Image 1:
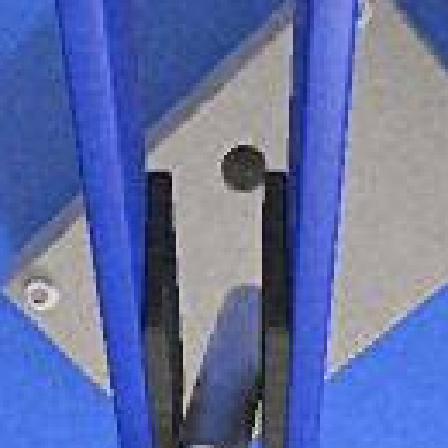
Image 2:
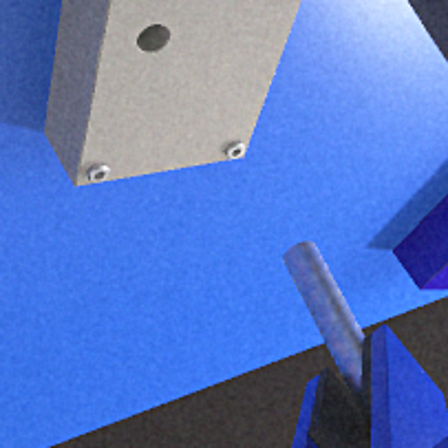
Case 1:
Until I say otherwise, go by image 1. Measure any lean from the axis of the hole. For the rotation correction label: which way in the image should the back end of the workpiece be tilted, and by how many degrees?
Right, 5°
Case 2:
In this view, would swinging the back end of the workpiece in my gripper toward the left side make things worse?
Yes
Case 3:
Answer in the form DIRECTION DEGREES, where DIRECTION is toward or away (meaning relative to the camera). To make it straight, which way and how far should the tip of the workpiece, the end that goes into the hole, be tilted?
toward 2
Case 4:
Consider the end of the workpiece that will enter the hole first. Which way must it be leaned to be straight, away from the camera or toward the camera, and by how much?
Toward the camera, 2°
